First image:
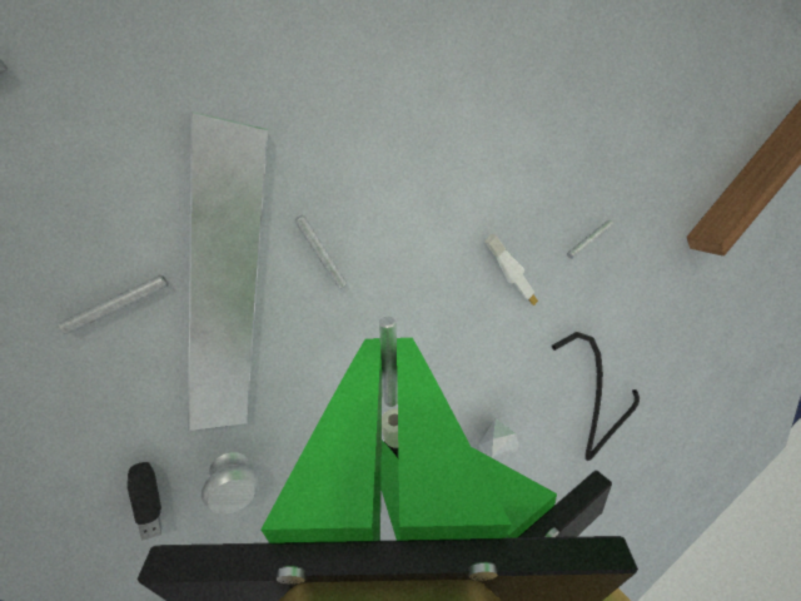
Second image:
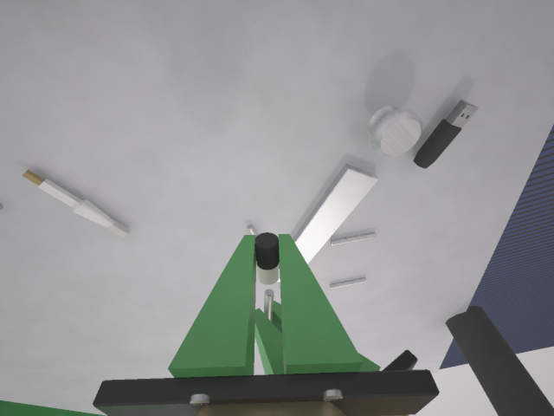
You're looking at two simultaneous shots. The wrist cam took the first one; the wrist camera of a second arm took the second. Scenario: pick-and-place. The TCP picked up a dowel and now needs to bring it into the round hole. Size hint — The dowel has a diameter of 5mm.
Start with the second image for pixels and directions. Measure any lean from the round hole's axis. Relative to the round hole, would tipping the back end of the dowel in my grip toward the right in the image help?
Yes

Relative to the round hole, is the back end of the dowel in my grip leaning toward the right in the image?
No

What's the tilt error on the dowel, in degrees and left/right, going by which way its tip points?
4° right
